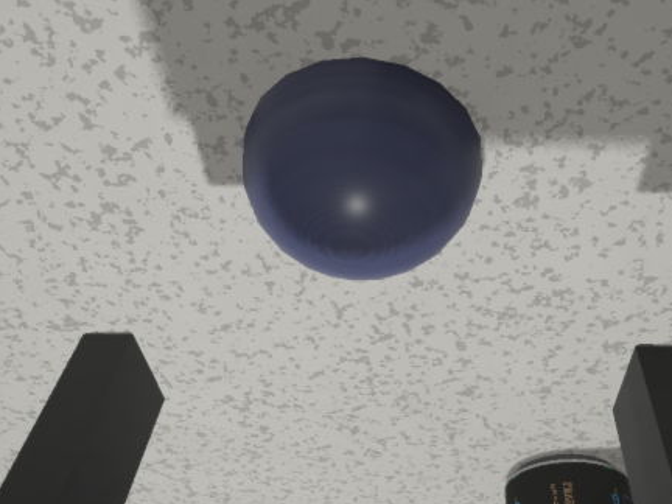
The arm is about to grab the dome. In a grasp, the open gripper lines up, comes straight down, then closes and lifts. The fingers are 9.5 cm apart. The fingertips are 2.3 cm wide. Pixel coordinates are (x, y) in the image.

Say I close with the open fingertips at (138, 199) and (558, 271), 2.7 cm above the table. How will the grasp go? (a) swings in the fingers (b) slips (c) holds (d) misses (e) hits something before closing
b
